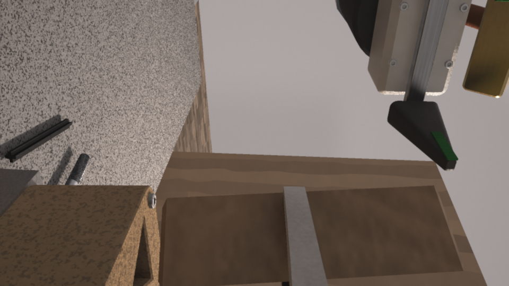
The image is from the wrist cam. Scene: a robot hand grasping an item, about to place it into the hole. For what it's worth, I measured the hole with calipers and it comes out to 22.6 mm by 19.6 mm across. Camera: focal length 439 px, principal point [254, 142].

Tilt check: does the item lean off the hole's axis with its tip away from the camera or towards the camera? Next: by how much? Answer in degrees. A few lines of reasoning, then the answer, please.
If it were straight, the item would be seen about 78° from end-on
It's seen about 82° from end-on
Its tail end leans 82 - 78 = 4° away from the camera, so its tip points towards the camera
=> 4° towards
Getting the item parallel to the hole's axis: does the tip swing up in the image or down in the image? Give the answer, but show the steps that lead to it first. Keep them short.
Tip at [163, 251]
50 mm back along its center line: [365, 240]
If it were straight, that would be at [370, 252]
The difference has a component of 13.1 px up in the image
At about 4.18 px/mm, that's 13.1 / 4.18 = 3.1 mm
Its tail end leans asin(3.1 / 50) = 4° that way, so its tip points down in the image
=> up
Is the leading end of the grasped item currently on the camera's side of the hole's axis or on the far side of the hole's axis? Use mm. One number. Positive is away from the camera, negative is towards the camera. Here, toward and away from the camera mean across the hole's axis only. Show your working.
Tip at [163, 251], hole at [143, 264]
Gap along the axis ≈ 9.4 mm
Pushed straight in, it lands at [125, 250]
Its miss has a component of 19.2 px towards the camera
Scale that way ≈ 1.06 px/mm
Offset = 19.2 / 1.06 = 18.1 mm
=> -18.1
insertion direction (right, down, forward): [-1.00, 0.00, 0.02]
